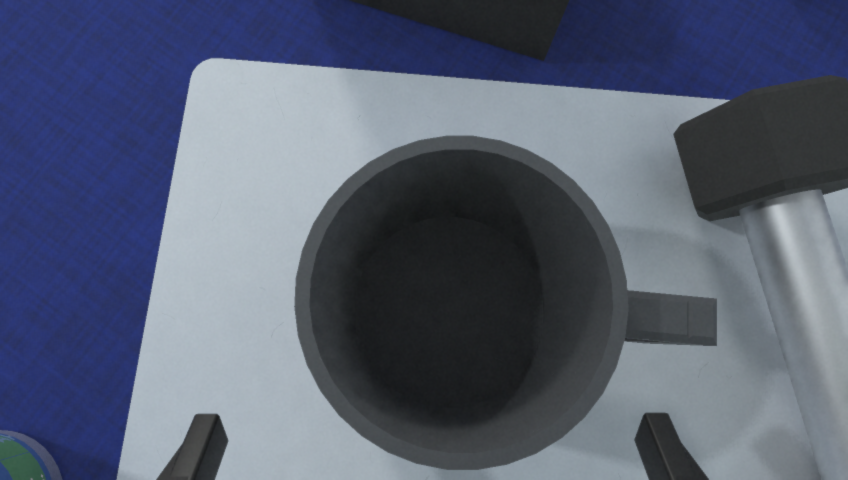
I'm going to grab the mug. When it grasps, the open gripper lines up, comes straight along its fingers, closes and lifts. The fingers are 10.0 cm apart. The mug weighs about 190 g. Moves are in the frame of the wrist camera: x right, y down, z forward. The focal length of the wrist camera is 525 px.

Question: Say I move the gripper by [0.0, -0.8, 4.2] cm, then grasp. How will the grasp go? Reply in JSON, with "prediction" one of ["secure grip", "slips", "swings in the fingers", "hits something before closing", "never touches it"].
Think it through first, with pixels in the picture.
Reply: Open fingertips: [273, 354] and [584, 353]
Their height above the table: 2.6 cm
Way in: clear.
The fingers overlap it by 3.6 cm from their tips.
Width at the pads: 7.0 cm
Once gripped, the pads press on it about 20° from head-on.
Weight: about 190 g
Center of mass: [471, 306]
The pads can hold that.
Answer: {"prediction": "secure grip"}

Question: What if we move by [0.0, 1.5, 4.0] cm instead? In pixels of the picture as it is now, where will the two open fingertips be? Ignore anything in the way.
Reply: [272, 427] and [586, 427]

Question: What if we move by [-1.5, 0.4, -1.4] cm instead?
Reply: [130, 467] and [592, 467]
